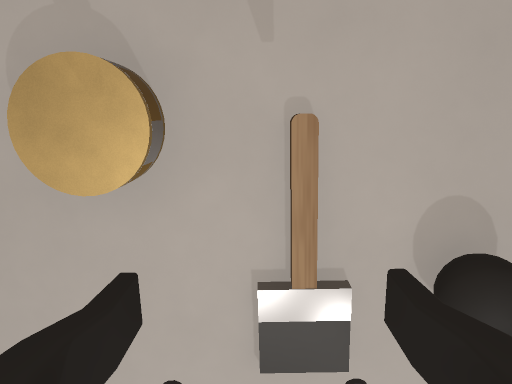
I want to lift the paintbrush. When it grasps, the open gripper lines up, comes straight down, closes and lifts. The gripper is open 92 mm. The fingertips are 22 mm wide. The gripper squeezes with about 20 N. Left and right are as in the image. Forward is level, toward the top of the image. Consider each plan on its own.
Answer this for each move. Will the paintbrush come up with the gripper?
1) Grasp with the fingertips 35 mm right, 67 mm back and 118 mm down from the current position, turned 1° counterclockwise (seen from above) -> Yes
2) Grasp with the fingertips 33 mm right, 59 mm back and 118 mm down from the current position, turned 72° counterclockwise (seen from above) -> No
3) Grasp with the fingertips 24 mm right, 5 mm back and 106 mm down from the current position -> No
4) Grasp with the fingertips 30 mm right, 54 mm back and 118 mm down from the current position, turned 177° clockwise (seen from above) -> Yes
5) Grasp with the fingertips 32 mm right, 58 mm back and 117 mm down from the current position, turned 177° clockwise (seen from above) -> Yes
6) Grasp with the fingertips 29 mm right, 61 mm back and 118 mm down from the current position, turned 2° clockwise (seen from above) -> Yes
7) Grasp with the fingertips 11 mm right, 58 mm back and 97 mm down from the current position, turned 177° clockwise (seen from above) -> No
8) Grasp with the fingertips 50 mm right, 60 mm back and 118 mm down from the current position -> No
